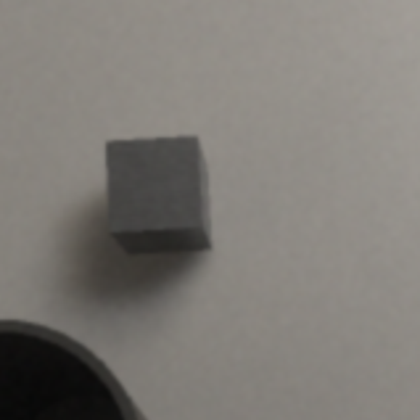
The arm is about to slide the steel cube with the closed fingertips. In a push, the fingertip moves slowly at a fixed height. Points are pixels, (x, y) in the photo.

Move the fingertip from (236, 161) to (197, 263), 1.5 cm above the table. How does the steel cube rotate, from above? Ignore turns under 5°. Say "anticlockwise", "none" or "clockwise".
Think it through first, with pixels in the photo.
In the photo, it goes mostly down.
The center of mass is at (161, 198).
The push's line passes right of the center of mass.
Pushing down, right of the center of mass, turns it clockwise.
Answer: clockwise
